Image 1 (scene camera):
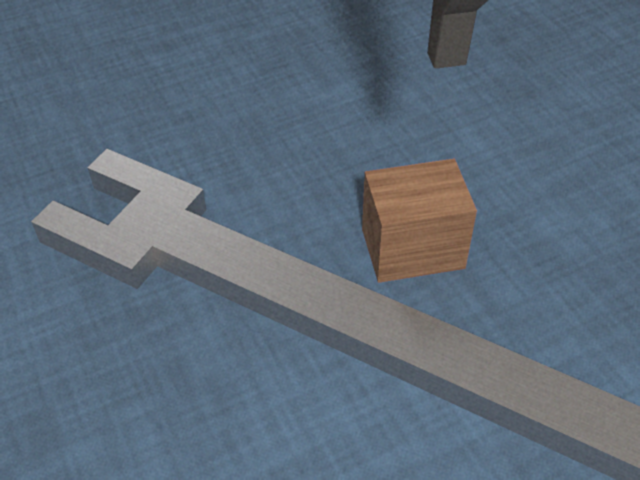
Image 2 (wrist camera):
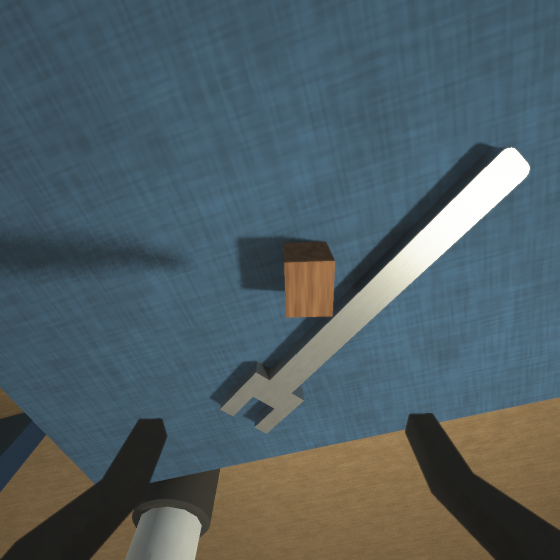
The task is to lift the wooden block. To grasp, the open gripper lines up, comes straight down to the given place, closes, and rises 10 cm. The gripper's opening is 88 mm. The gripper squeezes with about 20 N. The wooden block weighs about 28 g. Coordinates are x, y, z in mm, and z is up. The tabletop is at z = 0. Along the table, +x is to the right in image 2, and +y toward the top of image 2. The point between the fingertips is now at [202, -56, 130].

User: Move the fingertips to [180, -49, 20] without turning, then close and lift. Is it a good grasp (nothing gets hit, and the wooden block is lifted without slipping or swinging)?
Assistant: No.

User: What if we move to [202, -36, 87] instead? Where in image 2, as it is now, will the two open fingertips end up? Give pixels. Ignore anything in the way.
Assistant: [191, 317] and [377, 313]

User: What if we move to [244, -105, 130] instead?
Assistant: [280, 504] and [482, 501]

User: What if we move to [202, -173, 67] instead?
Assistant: [222, 461] and [342, 459]

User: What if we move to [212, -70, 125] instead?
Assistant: [201, 440] and [420, 436]

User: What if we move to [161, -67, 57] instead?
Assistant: [143, 334] and [287, 331]

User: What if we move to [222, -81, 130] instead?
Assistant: [225, 470] and [444, 466]
